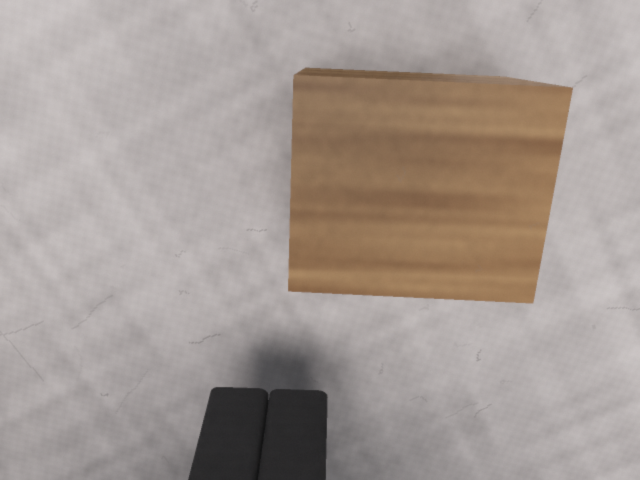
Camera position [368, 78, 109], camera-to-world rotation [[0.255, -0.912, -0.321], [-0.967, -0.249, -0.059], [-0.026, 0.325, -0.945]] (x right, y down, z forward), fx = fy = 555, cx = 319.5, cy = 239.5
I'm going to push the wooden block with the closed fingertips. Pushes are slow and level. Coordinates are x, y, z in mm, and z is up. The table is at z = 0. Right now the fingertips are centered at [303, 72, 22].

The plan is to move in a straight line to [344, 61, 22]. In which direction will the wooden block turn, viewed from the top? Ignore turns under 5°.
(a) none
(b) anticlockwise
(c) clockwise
a
